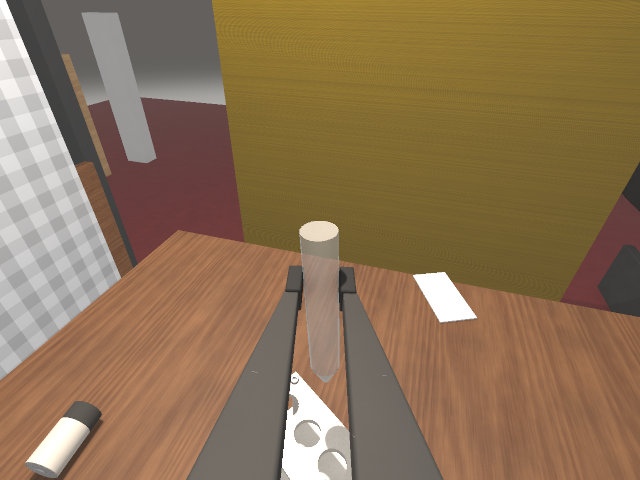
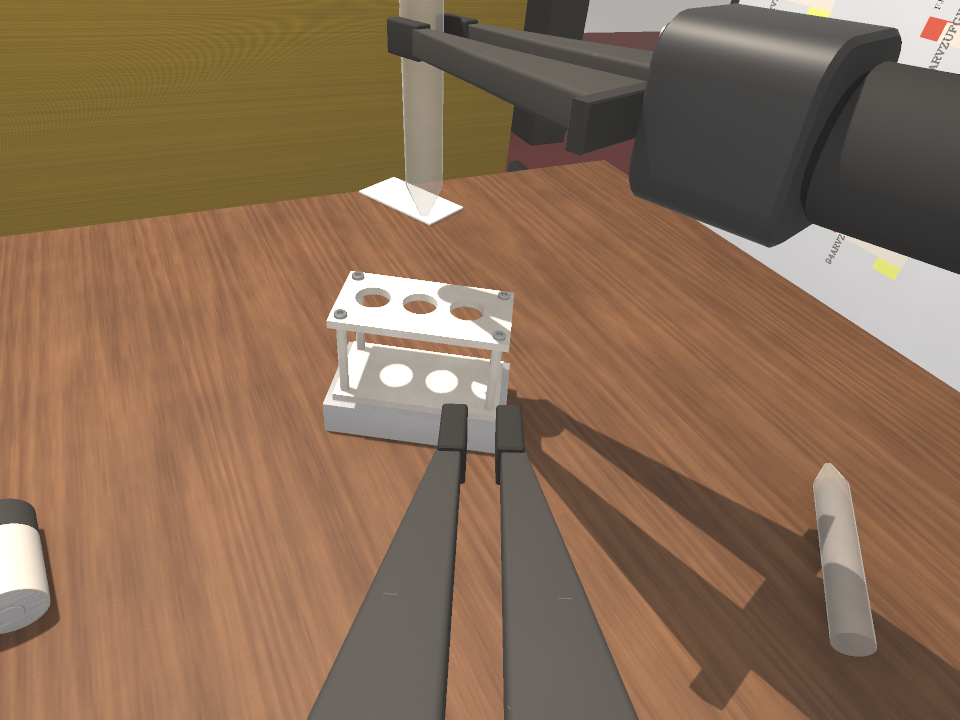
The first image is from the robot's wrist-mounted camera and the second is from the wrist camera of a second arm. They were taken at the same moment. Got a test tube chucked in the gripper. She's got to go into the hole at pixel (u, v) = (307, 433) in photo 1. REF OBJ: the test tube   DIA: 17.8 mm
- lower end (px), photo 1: (325, 379)
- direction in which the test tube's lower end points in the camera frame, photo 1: [0.04, 0.83, 0.55]
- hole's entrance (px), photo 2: (420, 303)
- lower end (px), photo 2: (424, 214)
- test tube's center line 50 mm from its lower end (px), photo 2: (423, 113)
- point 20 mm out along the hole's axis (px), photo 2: (421, 271)
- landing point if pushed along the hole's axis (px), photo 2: (421, 286)
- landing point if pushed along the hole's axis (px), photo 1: (324, 415)
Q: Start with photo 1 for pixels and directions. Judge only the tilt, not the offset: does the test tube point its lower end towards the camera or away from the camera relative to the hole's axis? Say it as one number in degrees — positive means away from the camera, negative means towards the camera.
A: -1.0
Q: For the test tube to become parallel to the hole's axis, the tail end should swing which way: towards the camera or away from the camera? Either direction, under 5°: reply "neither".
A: neither
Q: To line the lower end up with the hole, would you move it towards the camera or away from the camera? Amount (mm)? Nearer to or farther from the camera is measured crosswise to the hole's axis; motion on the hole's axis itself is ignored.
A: towards, 12.2 mm
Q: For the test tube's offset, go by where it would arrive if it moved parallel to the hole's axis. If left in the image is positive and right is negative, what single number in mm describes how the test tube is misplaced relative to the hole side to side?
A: -11.2 mm
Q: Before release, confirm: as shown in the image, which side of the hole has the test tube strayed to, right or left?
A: Right
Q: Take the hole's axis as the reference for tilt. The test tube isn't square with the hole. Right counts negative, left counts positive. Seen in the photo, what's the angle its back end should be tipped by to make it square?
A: -3.0°
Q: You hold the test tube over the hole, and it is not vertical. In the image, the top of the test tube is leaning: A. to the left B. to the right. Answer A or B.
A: A
